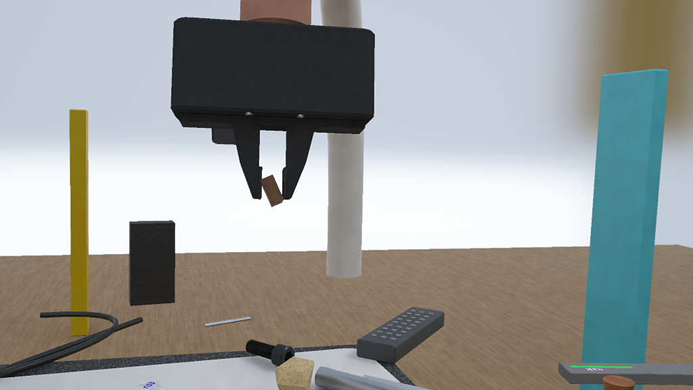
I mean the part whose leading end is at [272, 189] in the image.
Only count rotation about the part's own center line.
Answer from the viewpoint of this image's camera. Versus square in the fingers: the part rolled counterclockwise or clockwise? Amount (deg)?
Counterclockwise, 25°
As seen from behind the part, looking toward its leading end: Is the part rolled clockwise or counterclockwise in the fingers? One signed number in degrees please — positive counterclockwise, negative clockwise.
-25
